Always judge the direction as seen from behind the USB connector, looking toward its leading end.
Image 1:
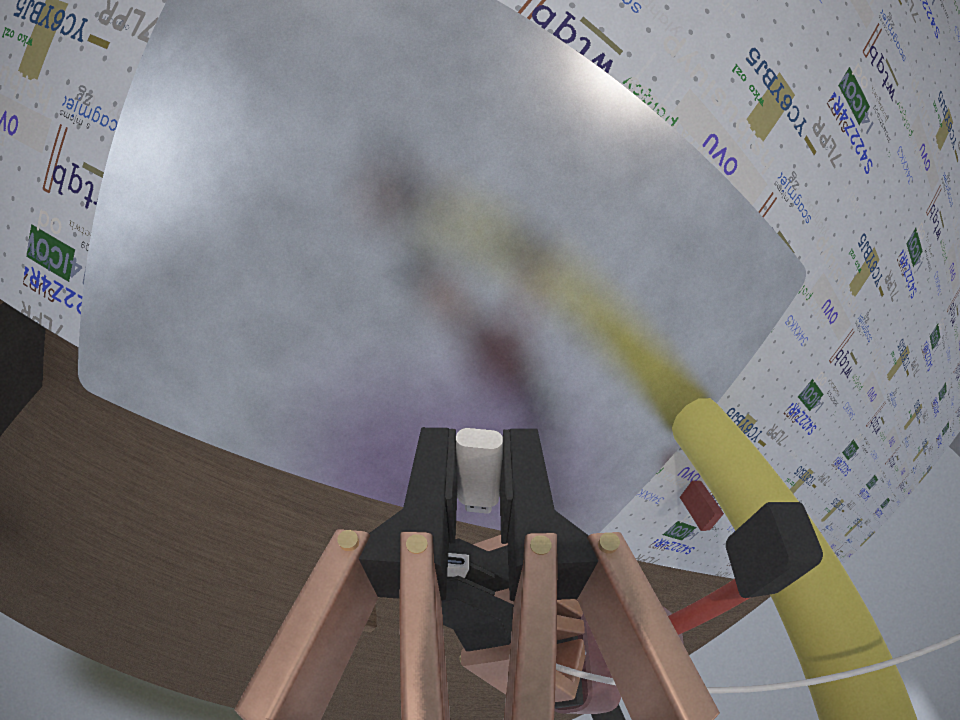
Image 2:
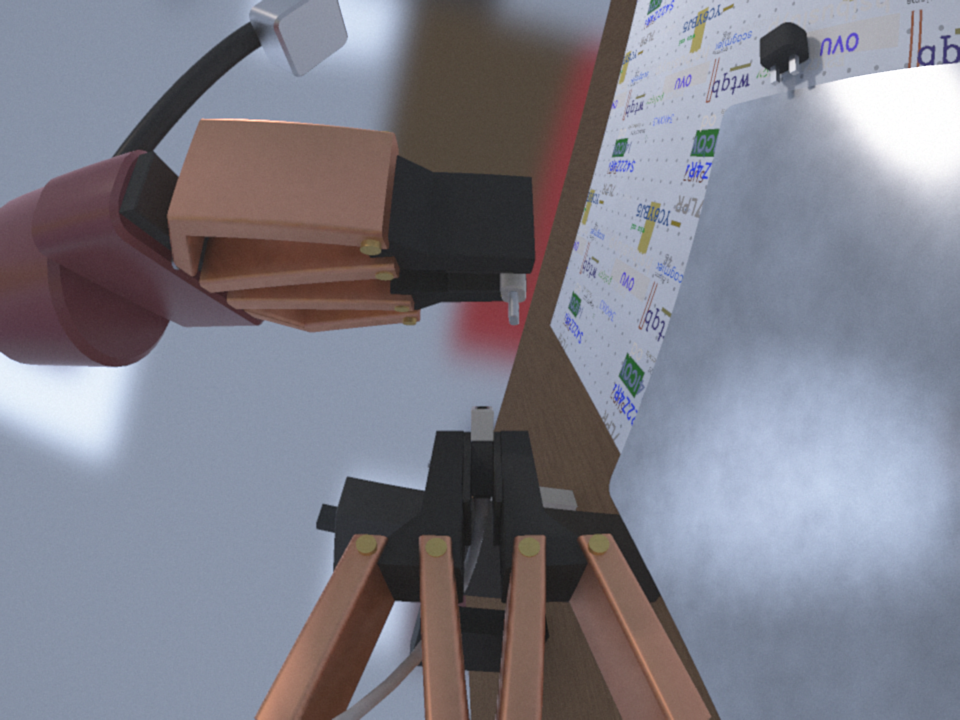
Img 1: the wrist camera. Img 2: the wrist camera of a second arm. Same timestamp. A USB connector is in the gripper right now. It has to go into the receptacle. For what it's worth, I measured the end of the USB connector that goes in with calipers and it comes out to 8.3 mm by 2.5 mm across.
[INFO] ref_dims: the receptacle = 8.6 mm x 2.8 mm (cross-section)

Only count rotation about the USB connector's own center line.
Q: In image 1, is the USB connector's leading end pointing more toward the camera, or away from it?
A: Away

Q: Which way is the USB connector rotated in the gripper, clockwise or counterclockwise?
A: Clockwise
